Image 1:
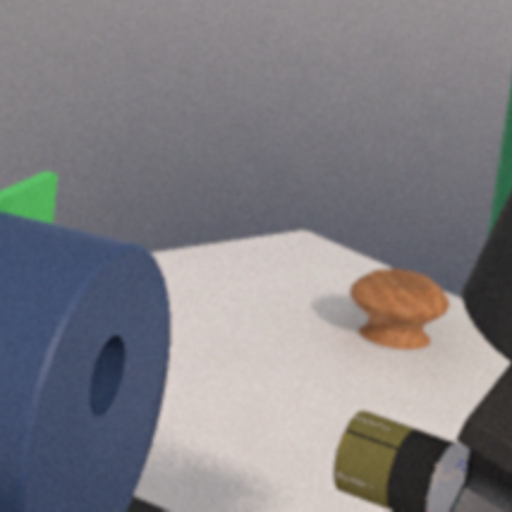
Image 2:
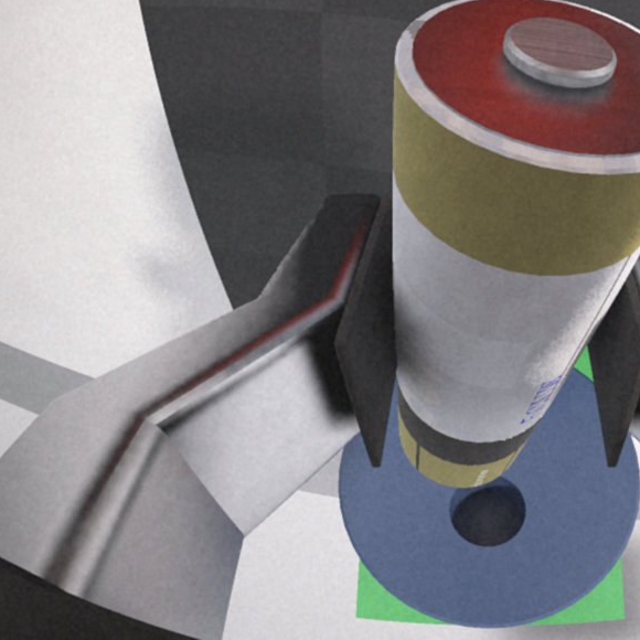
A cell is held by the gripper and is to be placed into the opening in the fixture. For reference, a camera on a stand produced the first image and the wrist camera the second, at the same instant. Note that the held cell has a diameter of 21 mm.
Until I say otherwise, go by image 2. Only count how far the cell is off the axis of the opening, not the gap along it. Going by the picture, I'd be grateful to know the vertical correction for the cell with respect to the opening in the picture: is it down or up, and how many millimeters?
Down, 3.5 mm
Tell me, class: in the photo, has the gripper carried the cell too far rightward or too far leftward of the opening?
It has carried it too far leftward.
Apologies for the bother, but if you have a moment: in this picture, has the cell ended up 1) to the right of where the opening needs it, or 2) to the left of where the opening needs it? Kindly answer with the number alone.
2
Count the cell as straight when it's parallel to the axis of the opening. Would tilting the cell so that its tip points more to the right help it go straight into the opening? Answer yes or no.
yes
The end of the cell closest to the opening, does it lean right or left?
It leans left.
